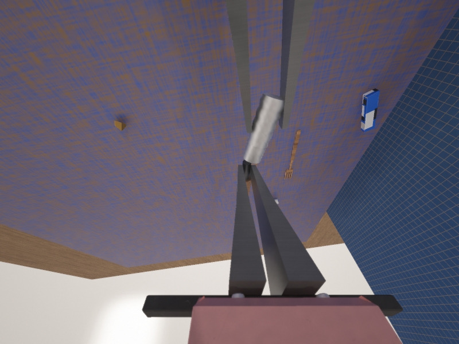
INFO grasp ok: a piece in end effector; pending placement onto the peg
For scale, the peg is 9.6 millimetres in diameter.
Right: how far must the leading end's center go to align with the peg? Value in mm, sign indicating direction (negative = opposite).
-4.1
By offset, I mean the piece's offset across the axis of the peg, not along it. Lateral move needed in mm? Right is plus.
-4.1 mm
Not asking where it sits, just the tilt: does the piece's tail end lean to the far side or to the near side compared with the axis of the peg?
far side
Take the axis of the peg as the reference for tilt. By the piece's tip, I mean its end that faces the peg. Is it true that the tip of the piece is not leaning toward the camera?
No
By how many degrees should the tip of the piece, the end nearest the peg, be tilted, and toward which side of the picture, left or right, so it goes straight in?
11° to the right
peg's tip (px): (247, 162)
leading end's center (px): (251, 158)
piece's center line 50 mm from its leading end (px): (269, 110)
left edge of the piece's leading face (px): (242, 155)
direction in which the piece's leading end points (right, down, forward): [-0.23, 0.77, 0.59]
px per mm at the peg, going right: 0.9
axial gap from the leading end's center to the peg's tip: 5.6 mm
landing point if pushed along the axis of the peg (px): (250, 162)
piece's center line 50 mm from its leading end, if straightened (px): (258, 110)
